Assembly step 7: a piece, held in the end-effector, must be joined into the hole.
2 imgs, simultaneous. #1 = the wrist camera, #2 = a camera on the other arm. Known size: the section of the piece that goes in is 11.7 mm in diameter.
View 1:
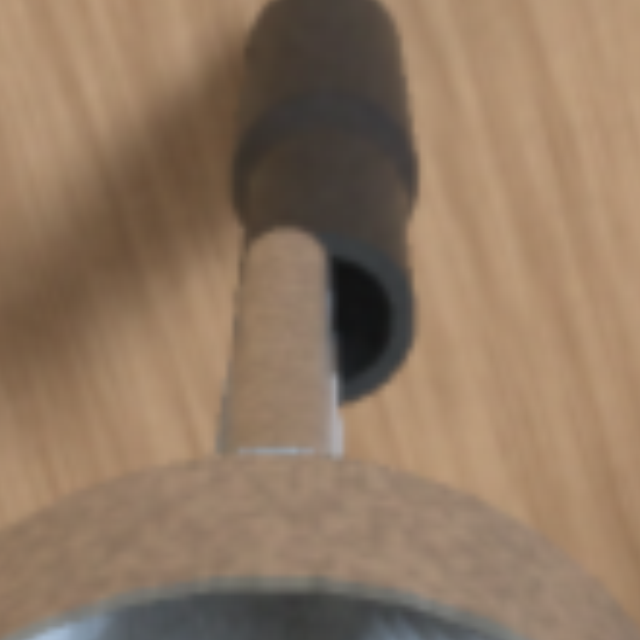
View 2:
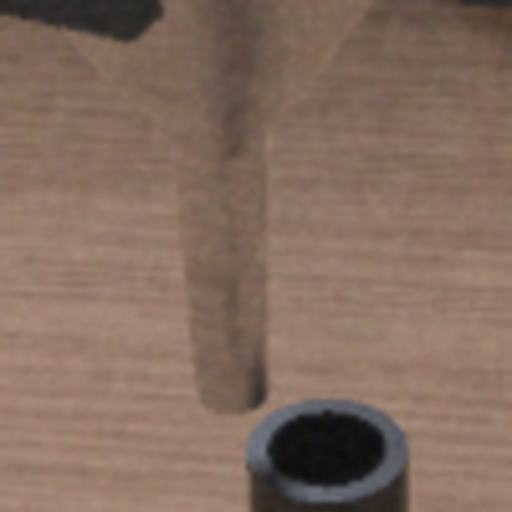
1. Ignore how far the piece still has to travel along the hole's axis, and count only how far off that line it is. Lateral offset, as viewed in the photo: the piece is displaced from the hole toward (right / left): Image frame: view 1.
Left
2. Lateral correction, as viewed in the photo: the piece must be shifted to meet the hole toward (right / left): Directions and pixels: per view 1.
Right
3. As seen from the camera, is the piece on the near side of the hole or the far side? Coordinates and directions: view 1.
near
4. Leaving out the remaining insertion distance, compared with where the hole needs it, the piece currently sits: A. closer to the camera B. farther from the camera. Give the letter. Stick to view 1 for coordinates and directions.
A
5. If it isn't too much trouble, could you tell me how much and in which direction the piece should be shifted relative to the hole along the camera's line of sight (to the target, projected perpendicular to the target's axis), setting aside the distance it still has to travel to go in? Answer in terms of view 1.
11.1 mm away from the camera
